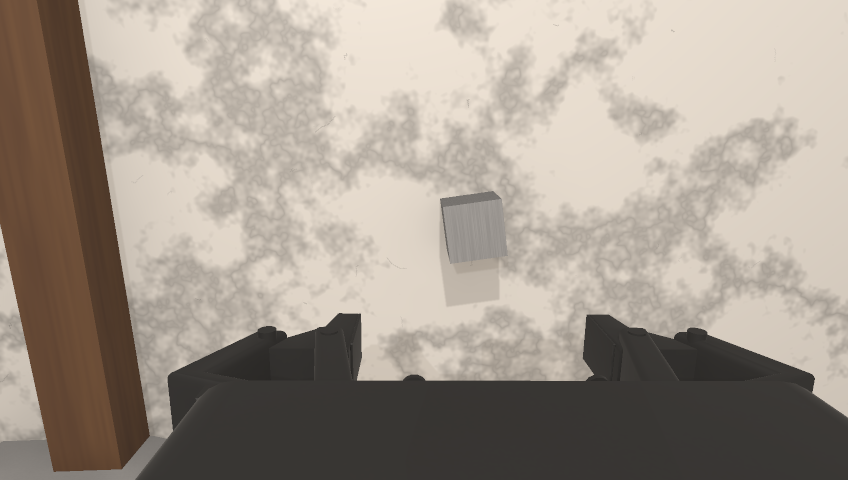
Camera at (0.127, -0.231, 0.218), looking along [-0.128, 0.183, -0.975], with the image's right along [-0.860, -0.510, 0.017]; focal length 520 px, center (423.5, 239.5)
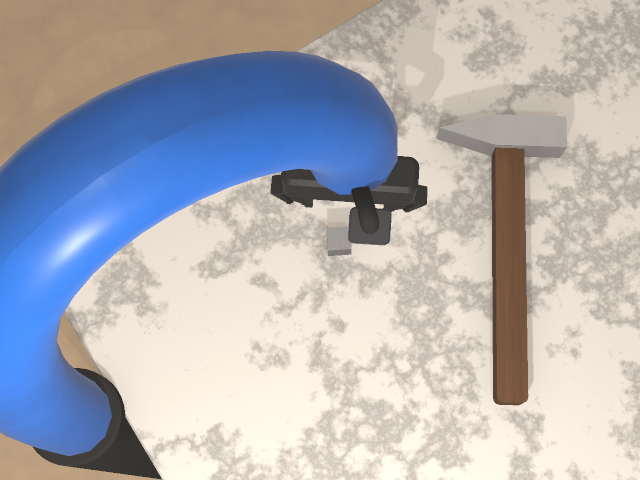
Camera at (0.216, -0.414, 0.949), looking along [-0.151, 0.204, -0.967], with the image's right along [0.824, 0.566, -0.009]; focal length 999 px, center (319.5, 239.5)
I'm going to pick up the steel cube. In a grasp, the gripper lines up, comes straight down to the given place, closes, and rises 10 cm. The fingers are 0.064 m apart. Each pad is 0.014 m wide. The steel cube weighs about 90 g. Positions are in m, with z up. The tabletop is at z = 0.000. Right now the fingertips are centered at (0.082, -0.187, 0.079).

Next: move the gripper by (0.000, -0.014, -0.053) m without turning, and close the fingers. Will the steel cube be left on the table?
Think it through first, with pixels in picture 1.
Open fingertips: (393, 248) and (560, 249)
Their height above the table: 0.025 m
Way in: clear.
Between the pads: nothing. They close 0.003 m short of it.
Answer: Yes

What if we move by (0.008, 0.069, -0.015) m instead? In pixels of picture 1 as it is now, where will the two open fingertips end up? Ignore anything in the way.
(245, 473) and (436, 473)

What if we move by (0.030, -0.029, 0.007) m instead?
(311, 198) and (562, 200)

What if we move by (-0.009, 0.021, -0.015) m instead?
(359, 382) and (556, 383)

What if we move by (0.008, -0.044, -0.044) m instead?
(413, 173) and (595, 174)

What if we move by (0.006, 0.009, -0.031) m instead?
(342, 311) and (526, 312)

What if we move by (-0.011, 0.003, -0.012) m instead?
(389, 344) and (593, 344)

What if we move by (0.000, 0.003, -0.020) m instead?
(363, 318) and (559, 319)
